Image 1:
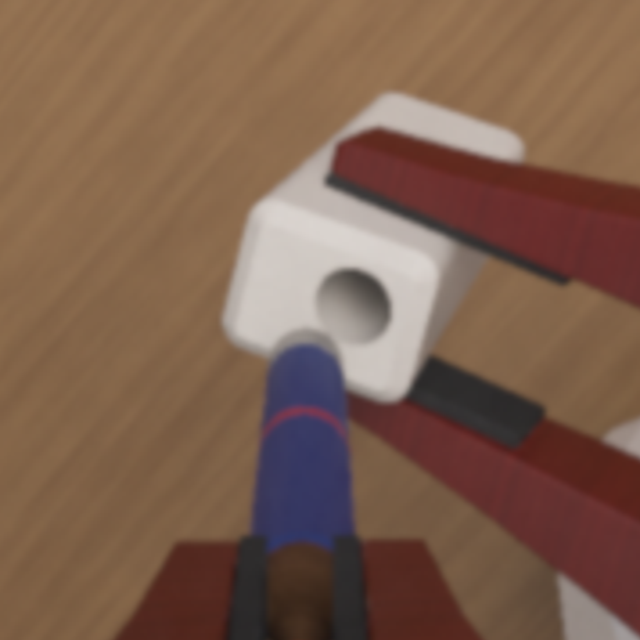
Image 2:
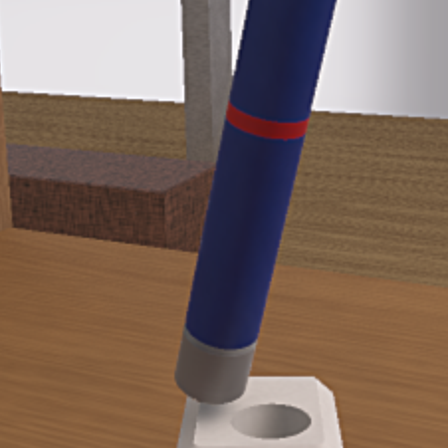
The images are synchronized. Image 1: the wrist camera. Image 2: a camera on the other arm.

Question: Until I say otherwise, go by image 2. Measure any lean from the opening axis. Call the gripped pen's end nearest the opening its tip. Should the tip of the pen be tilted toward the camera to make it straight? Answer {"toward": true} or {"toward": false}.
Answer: {"toward": true}

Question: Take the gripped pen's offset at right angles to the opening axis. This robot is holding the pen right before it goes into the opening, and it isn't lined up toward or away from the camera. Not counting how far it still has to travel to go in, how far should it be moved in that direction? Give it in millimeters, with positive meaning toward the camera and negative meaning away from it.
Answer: +3.4 mm

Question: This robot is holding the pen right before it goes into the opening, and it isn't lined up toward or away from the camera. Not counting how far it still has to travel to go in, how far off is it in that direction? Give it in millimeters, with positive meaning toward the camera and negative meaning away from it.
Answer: -3.4 mm

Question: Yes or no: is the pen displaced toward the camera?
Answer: No

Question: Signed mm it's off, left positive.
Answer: 7.5 mm

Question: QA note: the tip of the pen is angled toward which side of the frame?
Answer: Left
